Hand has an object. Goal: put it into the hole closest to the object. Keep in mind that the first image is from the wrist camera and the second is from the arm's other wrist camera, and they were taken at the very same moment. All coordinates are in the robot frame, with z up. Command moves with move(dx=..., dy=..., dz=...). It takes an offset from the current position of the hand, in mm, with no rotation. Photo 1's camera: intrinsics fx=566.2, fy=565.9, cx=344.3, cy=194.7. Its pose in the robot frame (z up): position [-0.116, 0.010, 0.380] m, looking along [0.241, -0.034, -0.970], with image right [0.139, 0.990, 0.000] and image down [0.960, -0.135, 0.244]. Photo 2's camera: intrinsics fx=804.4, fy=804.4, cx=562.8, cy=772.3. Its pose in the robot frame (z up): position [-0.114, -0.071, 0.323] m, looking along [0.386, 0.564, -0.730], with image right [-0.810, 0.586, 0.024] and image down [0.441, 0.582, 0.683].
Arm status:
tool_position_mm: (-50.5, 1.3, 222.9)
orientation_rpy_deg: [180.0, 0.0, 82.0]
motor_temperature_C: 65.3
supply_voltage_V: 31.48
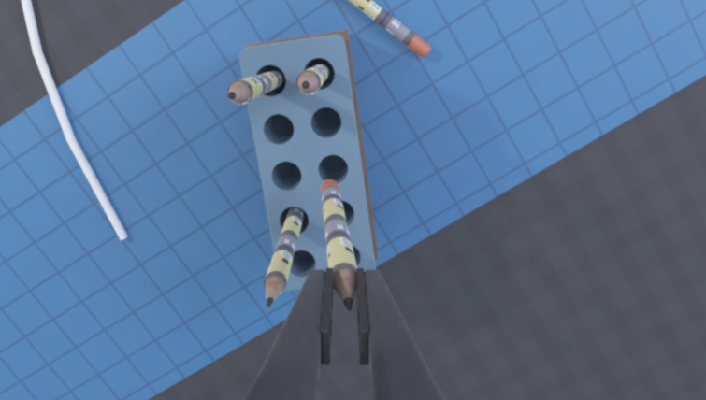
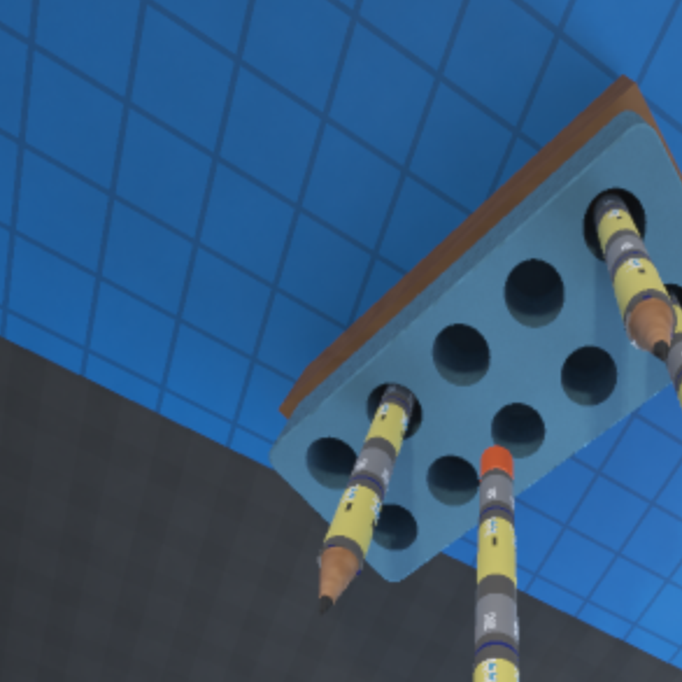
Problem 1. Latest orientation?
[180.0, 0.0, 82.0]
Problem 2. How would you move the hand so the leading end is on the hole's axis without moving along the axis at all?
move(dx=-5.4, dy=2.3, dz=0.0)
